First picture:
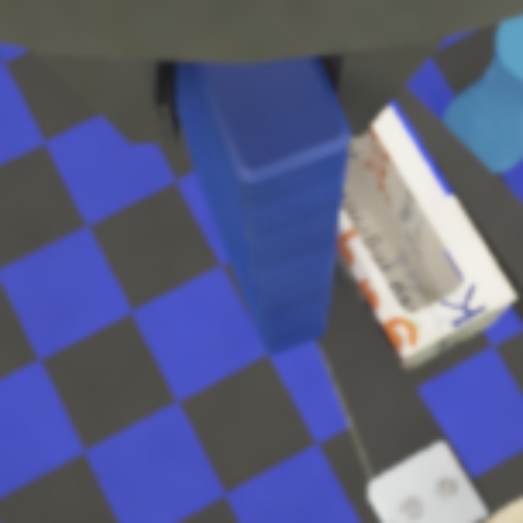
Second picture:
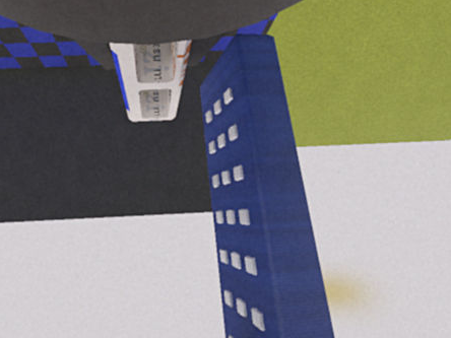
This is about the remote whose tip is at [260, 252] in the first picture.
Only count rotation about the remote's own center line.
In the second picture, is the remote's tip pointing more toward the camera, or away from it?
away
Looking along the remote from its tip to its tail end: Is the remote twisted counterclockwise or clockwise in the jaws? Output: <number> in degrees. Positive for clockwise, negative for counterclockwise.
18.7
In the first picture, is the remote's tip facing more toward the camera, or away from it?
away
